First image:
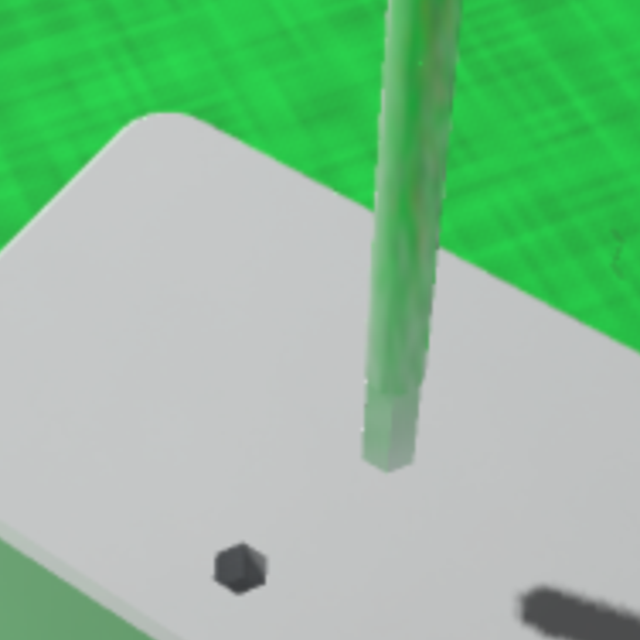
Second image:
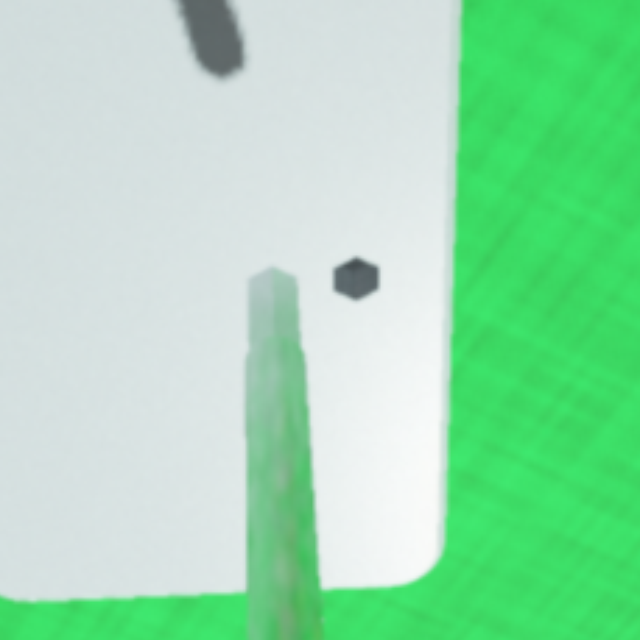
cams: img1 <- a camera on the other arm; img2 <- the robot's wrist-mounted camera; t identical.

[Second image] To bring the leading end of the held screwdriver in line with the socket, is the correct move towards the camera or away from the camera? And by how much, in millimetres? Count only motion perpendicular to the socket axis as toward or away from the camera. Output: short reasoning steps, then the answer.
The second image: leading end at x=272, y=288, socket at x=356, y=279
The first image: leading end at x=388, y=450, socket at x=240, y=568
Let g be the gap along the axis, d the offset away from the second image's camera, and s the offset to the right in the second image
s ≈ -6.7 mm
In the second image it looks 0.0 mm out along the axis: 0.52 g + 0.85 d + 0.04 s = 0.0
In the first image it looks 10.8 mm across the axis (right is positive): -0.85 d - 0.53 s = 10.8
Solving: g = 14.5 mm, d = -8.5 mm
Final answer: 8.5 mm away

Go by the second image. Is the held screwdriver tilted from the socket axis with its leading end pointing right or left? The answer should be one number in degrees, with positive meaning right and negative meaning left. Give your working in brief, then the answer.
Leading end at x=272, y=288
30 mm back along its center line: x=282, y=544
If it were straight, that would be at x=280, y=544
The difference has a component of 1.6 px right
At about 16.57 px/mm, that's 1.6 / 16.57 = 0.1 mm
Its tail end leans asin(0.1 / 30) = 0° that way
Final answer: 0
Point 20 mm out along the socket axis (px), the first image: x=241, y=419
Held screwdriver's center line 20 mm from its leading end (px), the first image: x=402, y=280
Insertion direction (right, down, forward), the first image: [0.01, 0.70, 0.72]
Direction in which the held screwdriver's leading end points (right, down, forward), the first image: [0.01, 0.70, 0.72]
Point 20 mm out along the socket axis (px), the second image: x=371, y=414
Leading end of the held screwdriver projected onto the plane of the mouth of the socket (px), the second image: x=270, y=197
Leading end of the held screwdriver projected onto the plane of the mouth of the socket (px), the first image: x=378, y=556

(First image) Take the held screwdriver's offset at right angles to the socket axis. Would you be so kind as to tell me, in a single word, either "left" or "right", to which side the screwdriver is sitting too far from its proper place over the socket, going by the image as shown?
right

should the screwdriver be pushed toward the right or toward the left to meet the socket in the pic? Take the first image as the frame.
toward the left
